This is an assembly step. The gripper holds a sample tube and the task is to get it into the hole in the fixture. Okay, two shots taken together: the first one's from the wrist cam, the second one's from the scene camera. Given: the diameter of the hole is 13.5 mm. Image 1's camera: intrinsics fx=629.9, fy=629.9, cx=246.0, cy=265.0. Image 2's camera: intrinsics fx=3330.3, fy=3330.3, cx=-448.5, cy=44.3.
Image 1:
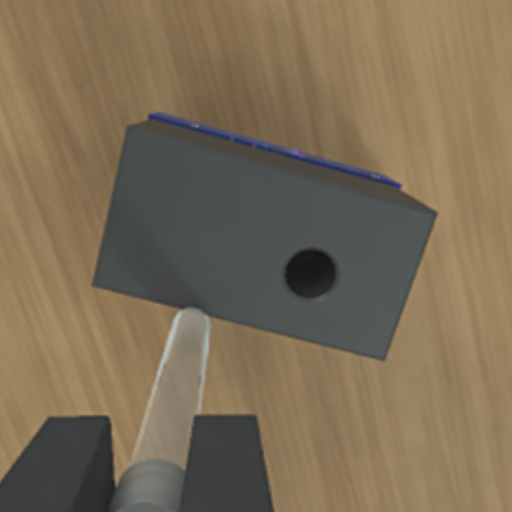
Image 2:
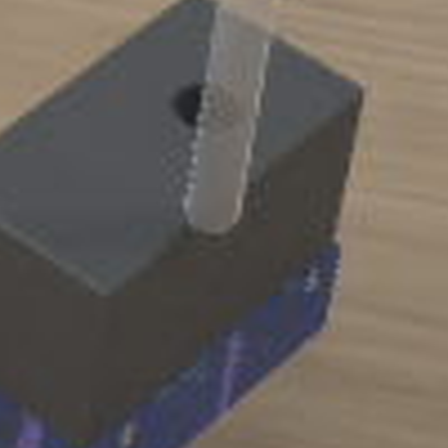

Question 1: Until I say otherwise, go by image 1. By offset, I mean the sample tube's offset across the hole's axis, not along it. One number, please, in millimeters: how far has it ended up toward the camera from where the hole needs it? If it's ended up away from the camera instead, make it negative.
-11.4 mm

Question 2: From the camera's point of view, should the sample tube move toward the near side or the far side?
Toward the near side.

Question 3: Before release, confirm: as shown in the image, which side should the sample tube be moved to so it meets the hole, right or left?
Right

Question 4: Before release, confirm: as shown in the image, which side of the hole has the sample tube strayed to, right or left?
Left

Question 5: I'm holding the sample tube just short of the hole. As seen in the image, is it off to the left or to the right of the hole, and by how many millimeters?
To the left, 31.6 mm
